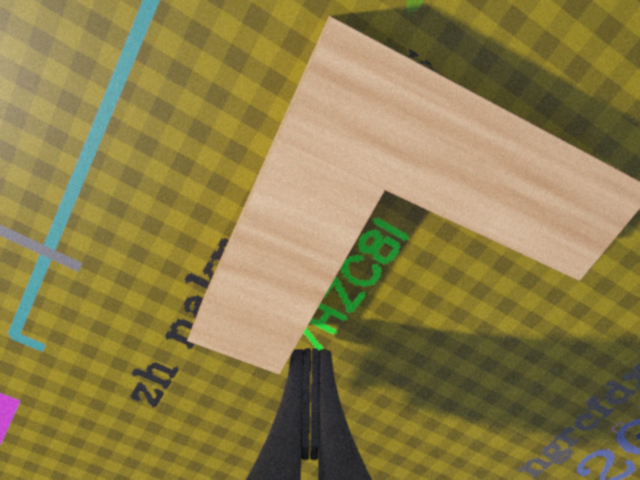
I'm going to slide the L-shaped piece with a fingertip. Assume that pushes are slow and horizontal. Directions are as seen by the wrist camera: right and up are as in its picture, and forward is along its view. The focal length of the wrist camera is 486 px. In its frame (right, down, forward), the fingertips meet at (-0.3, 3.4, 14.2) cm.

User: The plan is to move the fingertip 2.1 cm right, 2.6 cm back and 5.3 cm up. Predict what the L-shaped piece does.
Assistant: It slides along with almost no turn.

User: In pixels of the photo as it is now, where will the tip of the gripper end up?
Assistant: (397, 158)

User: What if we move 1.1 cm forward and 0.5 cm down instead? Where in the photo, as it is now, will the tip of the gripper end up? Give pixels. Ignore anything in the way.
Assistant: (311, 363)

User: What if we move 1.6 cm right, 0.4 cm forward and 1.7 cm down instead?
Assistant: (363, 409)
